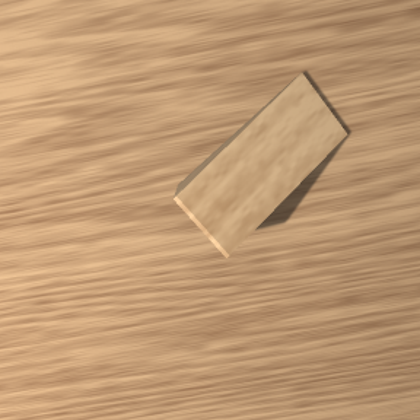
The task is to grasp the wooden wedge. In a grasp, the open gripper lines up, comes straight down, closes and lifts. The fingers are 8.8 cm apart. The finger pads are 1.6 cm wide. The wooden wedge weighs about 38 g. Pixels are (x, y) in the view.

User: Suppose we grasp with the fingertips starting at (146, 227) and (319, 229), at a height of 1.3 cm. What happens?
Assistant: It slips out as the fingers close.
